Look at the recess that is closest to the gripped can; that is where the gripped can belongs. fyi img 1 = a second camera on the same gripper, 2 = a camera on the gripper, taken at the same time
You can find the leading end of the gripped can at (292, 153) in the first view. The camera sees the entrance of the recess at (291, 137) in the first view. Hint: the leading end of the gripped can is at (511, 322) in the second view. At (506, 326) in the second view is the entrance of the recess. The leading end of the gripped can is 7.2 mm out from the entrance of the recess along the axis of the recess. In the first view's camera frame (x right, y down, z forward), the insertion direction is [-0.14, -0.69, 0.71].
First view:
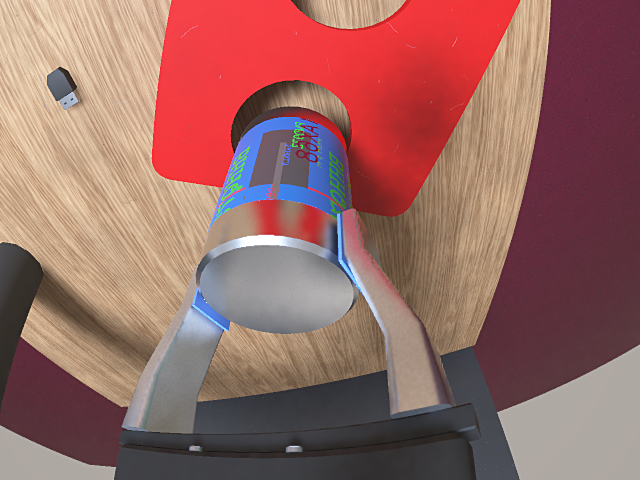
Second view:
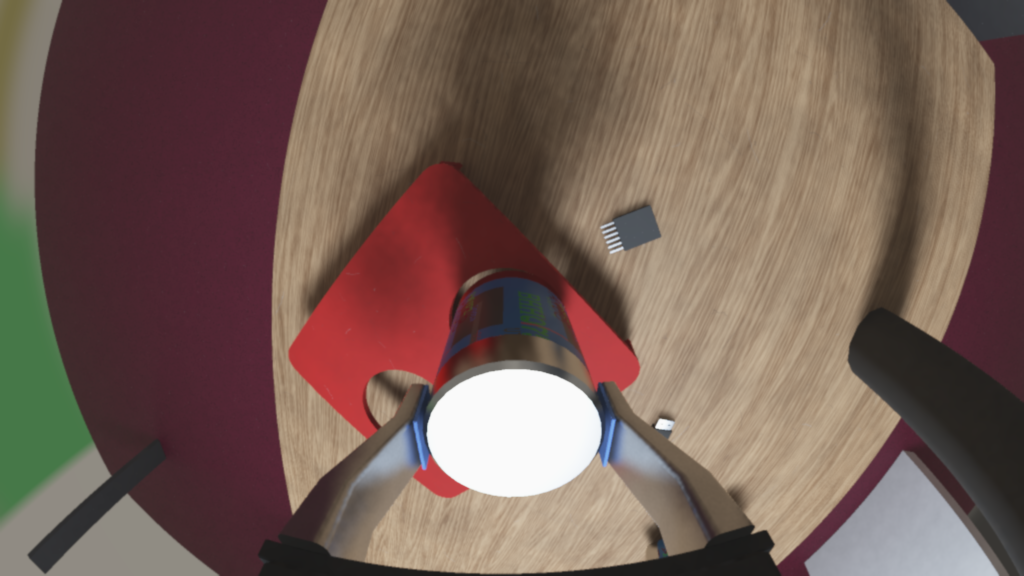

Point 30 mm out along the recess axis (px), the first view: (296, 165)
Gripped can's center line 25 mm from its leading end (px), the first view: (289, 180)
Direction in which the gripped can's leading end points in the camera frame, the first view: [0.01, -0.73, 0.69]
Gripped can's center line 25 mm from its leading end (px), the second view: (511, 343)
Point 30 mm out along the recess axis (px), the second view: (498, 349)
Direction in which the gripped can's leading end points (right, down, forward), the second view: [-0.01, -0.33, 0.94]
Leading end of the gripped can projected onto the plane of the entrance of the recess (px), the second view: (512, 317)
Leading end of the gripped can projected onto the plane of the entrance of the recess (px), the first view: (291, 147)
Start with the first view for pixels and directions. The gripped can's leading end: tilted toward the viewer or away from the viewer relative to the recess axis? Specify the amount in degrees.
1° toward
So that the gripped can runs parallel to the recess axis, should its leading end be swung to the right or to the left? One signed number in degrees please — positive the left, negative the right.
8
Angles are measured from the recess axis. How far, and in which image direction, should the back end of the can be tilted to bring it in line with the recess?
8° to the right
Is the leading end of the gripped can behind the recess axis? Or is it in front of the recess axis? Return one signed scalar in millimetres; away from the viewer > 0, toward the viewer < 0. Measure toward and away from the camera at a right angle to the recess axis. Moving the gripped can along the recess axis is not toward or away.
6
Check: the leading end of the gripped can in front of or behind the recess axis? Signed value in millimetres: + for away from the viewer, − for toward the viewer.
6
